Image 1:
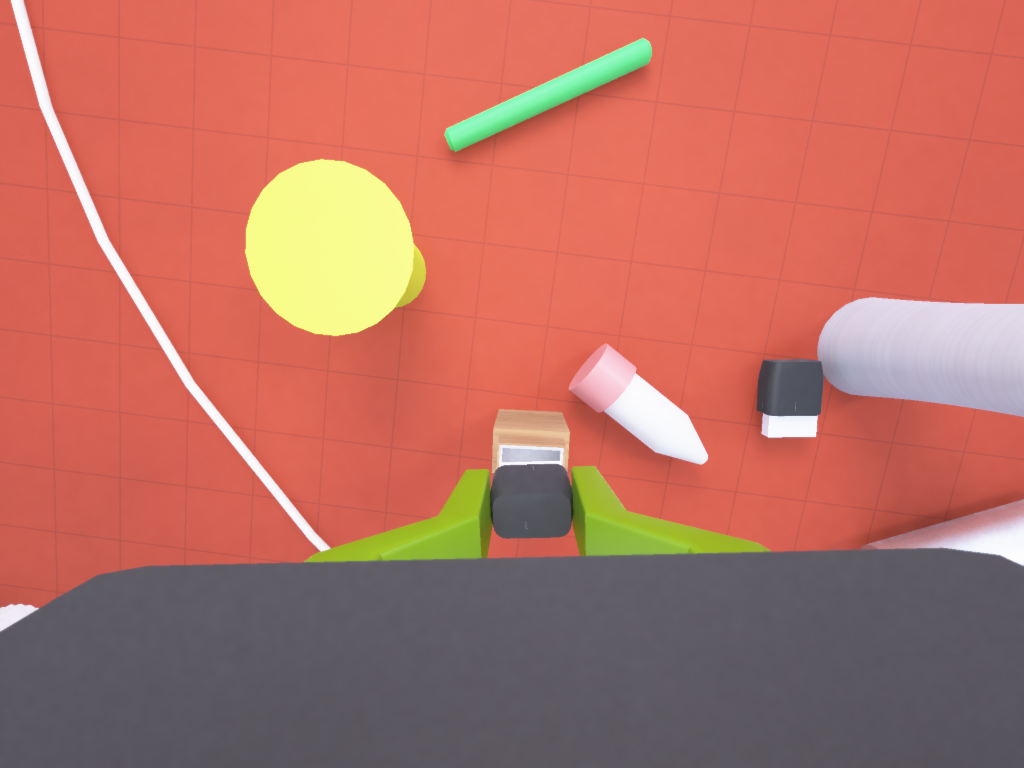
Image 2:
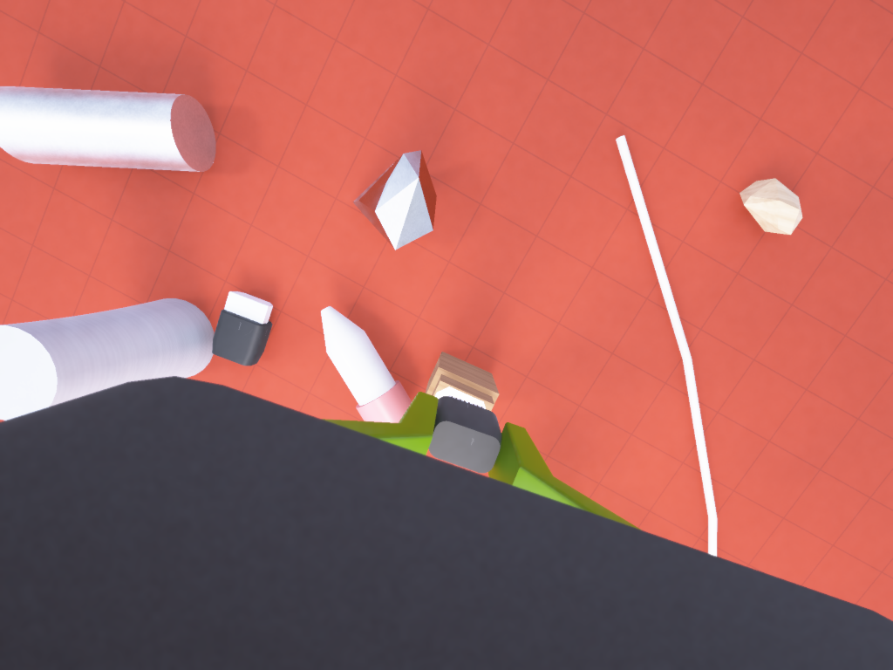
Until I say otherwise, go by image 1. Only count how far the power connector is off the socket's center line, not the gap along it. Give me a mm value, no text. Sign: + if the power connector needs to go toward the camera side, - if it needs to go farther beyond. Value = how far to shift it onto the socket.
1.1
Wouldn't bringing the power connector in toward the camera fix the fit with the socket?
Yes
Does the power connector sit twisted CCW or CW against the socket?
It sits twisted 4.7° CCW.
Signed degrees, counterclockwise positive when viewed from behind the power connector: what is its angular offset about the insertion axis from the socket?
+4.7
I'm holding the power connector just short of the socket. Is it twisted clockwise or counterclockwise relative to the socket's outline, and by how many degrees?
Counterclockwise, 4.7 degrees.
